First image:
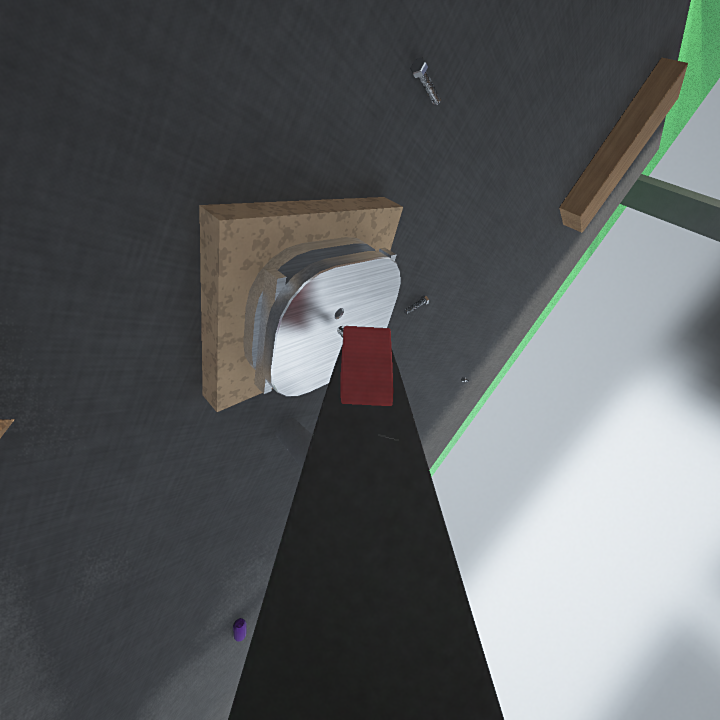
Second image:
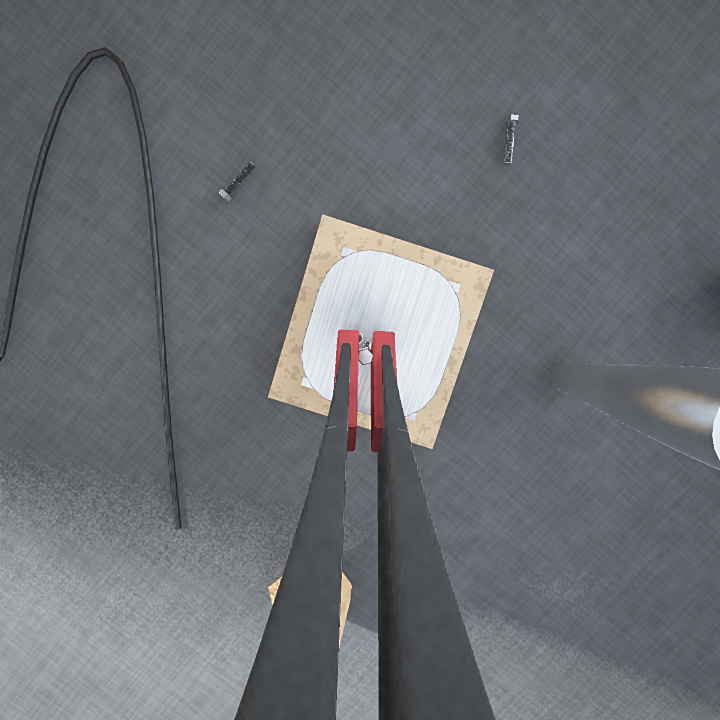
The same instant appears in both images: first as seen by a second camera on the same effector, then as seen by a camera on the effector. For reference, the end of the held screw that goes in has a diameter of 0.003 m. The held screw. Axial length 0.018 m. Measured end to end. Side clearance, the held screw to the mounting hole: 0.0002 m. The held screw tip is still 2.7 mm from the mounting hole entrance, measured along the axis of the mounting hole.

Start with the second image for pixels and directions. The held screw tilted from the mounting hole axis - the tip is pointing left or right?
Right
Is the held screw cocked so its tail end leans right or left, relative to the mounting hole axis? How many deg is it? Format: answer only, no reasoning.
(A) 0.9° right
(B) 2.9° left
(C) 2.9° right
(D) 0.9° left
B
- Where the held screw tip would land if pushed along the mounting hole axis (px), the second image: [367, 344]
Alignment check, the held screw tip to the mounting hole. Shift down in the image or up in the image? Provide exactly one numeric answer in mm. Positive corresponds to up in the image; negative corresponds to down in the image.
2.0
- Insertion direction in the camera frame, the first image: [-0.69, -0.56, 0.45]
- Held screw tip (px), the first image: [340, 329]
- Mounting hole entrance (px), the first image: [339, 313]
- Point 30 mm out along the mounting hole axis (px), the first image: [407, 366]
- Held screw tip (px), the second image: [367, 344]
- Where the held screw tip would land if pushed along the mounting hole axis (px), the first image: [334, 324]
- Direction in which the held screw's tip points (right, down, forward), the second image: [0.06, -0.25, 0.97]
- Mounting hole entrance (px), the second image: [357, 338]
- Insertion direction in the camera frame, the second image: [0.01, -0.09, 1.00]
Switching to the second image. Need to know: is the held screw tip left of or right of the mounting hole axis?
Right
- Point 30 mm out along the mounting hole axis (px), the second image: [354, 342]
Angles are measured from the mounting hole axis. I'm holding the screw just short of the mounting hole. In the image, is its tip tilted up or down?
Up
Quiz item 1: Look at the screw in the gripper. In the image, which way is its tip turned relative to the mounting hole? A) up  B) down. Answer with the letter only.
A
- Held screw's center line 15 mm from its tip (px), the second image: [365, 354]
